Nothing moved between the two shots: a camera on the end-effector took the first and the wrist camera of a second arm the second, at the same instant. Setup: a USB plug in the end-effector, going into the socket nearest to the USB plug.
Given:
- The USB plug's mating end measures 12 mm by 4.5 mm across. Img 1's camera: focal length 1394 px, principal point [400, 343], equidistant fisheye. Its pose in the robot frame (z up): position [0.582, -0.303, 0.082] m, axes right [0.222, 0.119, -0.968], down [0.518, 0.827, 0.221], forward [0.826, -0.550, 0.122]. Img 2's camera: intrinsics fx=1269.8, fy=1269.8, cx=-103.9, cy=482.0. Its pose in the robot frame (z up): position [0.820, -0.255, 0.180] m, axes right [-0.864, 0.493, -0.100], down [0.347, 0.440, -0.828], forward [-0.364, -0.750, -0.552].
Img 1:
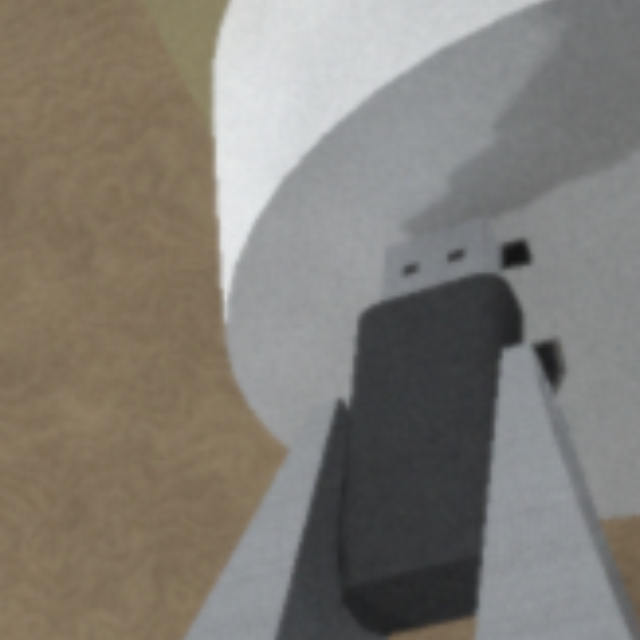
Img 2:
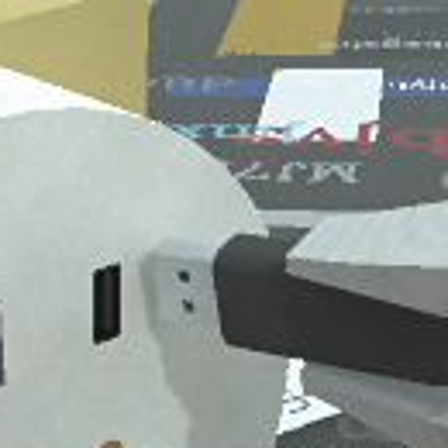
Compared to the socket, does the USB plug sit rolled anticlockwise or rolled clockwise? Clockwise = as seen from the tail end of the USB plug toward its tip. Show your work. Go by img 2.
Across its tip, its midline runs from [156, 244] to [168, 311]
Matched to the socket, that would run from [160, 241] to [164, 314]
So it's rolled about 10° anticlockwise
So: Anticlockwise
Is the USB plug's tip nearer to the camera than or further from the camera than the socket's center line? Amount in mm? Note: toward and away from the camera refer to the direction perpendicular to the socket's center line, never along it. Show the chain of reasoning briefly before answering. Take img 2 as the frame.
Img 2: tip at [162, 278], socket at [106, 304]
Img 1: tip at [442, 245], socket at [476, 263]
Let g be the gap along the axis, d the offset away from img 2's camera, and s the offset downward in img 2
s ≈ -7.3 mm
In img 2 it looks 5.5 mm out along the axis: 0.7 g + 0.71 d + 0.02 s = 5.5
In img 1 it looks -2.6 mm out along the axis: 0.81 g - 0.49 d + 0.33 s = -2.6
Solving: g = 2.9 mm, d = 5.1 mm
So: Further, 5.1 mm
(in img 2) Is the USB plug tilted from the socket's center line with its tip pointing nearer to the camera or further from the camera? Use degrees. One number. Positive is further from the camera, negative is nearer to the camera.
-10
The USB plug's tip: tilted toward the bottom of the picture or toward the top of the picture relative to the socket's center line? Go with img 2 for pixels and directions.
Down
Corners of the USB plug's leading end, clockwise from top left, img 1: [384, 246], [486, 214], [501, 245], [400, 275]
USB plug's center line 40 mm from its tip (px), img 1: [434, 521]
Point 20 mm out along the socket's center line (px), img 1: [503, 410]
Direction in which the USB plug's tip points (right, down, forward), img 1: [0.04, -0.66, 0.75]
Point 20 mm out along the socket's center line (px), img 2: [193, 351]
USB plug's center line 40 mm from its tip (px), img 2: [416, 319]
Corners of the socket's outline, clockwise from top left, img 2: [92, 271], [120, 261], [120, 336], [93, 346]
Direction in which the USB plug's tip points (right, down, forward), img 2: [-0.71, -0.24, 0.66]
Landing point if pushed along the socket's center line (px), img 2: [150, 272]
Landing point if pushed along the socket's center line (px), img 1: [438, 225]
